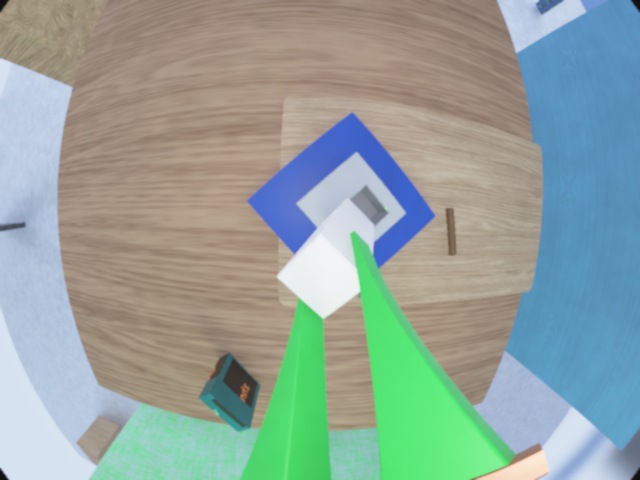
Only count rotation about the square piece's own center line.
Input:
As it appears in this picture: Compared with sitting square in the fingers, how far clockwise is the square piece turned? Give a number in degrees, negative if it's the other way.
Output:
-5
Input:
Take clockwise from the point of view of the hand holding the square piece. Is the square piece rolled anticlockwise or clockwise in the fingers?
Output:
Anticlockwise
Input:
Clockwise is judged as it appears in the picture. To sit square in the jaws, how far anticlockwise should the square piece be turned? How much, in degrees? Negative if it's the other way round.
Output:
-5
